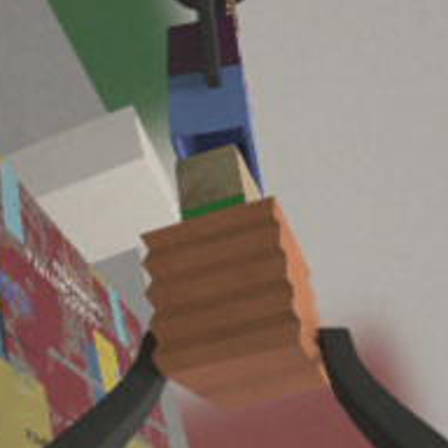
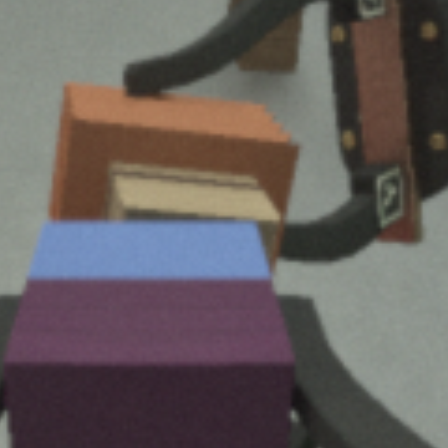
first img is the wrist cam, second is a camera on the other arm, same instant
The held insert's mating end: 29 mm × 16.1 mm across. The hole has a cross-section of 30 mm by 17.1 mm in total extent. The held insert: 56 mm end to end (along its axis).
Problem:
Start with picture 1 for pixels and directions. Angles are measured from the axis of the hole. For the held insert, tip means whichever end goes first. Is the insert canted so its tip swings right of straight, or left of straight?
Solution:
Left

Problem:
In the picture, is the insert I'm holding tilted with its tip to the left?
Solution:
Yes

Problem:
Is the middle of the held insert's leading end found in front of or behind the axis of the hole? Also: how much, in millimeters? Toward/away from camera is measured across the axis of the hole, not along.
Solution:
in front, 8 mm

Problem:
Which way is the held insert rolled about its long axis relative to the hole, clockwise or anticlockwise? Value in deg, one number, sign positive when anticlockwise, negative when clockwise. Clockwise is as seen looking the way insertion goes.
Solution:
+8

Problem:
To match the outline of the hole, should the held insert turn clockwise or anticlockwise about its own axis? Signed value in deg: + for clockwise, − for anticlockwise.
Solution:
+8

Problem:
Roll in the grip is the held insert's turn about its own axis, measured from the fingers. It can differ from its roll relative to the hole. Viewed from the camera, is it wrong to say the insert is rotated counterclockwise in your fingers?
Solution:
No

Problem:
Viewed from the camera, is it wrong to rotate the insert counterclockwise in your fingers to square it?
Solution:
Yes

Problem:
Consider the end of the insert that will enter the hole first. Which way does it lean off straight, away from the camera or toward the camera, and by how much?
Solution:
Toward the camera, 7°

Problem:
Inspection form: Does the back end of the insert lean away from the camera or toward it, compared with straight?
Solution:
The back end leans 7° away from the camera.

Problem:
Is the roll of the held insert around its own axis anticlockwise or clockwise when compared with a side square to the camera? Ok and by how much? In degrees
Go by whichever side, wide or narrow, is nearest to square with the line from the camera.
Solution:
anticlockwise, 12 degrees

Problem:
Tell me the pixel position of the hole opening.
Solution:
(220, 169)

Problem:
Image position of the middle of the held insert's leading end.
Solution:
(221, 179)

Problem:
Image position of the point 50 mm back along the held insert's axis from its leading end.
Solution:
(251, 357)

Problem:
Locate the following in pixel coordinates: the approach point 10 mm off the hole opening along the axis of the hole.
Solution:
(222, 196)

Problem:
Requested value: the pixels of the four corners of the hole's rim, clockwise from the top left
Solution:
(179, 140), (241, 129), (255, 196), (201, 205)

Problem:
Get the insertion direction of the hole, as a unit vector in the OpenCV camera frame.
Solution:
[-0.10, -0.85, 0.51]

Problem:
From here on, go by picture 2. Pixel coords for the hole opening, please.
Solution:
(149, 282)

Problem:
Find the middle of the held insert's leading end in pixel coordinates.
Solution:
(196, 254)

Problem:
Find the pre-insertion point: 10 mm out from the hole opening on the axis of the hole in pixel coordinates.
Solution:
(149, 260)

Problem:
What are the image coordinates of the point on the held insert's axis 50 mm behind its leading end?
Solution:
(158, 164)

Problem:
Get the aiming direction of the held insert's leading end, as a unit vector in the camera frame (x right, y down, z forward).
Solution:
[0.13, 0.37, -0.92]

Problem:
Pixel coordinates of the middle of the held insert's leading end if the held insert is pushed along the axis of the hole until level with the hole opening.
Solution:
(198, 277)

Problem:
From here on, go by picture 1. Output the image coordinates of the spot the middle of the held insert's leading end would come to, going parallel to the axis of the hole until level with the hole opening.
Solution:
(218, 150)
